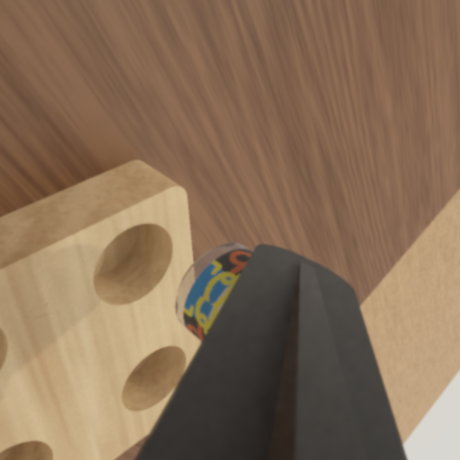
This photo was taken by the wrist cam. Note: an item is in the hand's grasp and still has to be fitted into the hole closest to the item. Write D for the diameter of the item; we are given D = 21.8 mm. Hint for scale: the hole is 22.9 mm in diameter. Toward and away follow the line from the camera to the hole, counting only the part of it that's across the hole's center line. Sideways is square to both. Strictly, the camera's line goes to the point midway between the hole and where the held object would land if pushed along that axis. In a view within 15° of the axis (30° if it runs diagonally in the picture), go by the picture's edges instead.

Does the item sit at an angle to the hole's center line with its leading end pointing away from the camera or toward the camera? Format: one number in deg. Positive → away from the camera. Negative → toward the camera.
-0.4
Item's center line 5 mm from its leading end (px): (224, 293)
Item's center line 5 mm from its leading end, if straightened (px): (224, 293)
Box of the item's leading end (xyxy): [177, 246, 239, 316]
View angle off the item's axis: 55.0°
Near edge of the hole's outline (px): (107, 245)

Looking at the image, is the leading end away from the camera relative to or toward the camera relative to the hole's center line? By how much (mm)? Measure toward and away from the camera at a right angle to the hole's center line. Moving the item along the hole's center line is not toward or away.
Toward, 5 mm
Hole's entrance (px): (135, 265)
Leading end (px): (209, 281)
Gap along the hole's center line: 24 mm

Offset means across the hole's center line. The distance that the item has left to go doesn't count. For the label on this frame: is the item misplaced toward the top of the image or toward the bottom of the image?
Top

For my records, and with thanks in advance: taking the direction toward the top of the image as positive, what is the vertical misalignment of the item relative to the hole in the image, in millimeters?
+7 mm
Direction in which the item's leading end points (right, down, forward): [-0.72, -0.49, 0.48]
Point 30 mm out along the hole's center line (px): (216, 330)
